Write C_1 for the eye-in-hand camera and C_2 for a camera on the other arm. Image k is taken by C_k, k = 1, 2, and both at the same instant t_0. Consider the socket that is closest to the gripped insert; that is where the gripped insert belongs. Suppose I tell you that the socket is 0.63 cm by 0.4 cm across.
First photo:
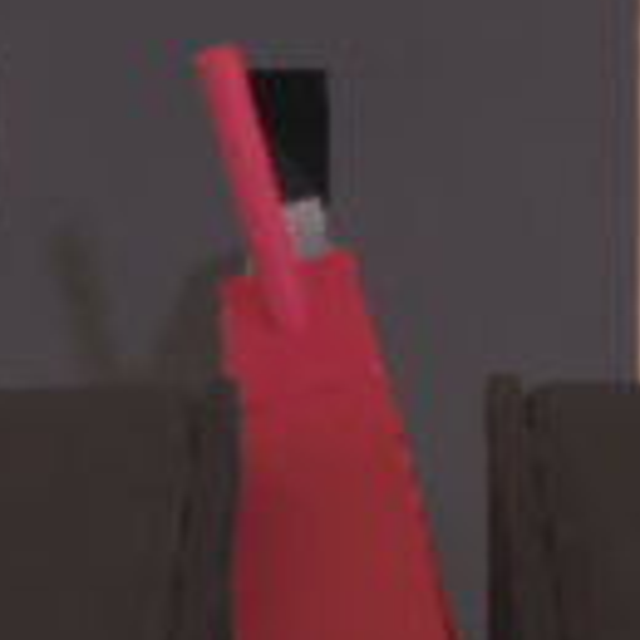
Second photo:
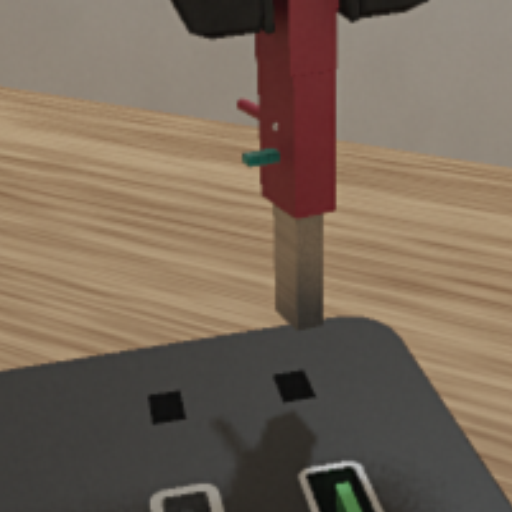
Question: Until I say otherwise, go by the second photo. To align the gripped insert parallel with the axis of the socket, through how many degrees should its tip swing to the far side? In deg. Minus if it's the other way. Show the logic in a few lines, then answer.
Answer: If it were straight, the gripped insert would be seen about 61° from end-on
It's seen about 64° from end-on
Its back end leans 64 - 61 = 3° to the far side, so its tip points to the near side
Answer: 3
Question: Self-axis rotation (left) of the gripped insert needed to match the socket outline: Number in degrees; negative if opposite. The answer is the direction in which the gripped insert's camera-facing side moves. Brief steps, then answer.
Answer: Across its tip, its midline runs from (286, 321) to (311, 315)
Matched to the socket, that would run from (285, 320) to (313, 317)
So it's rolled about 14° right
Answer: 14
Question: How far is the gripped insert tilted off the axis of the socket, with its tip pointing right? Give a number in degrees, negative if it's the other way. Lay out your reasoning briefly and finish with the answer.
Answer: Tip at (299, 318)
30 mm back along its center line: (295, 50)
If it were straight, that would be at (280, 54)
The difference has a component of 15.8 px right
At about 10.03 px/mm, that's 15.8 / 10.03 = 1.6 mm
Its back end leans asin(1.6 / 30) = 3° that way, so its tip points left
Answer: -3
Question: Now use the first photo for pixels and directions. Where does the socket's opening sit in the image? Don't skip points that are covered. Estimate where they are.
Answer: (284, 138)
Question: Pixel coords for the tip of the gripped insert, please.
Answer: (297, 269)
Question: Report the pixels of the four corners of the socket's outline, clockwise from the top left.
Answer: (237, 69), (328, 68), (330, 206), (241, 207)
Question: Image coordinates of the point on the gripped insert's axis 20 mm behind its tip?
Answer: (322, 428)
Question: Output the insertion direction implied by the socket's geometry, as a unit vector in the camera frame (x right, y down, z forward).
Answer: [0.03, -0.21, 0.98]
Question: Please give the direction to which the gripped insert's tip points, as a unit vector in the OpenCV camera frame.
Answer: [-0.03, -0.18, 0.98]
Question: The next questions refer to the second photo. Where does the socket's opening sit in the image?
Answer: (293, 385)
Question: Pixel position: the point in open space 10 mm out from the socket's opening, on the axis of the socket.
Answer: (288, 311)
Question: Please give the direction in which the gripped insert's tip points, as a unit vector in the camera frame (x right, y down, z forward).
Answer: [0.06, 0.93, 0.38]
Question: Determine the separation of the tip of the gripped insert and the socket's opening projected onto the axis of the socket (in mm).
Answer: 10.4
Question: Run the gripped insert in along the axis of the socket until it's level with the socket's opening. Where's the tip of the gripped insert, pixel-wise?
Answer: (304, 397)
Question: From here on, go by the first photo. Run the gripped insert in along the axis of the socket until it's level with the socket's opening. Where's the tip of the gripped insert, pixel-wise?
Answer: (301, 198)
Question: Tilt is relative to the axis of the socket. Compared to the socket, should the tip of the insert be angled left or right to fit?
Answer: Right.
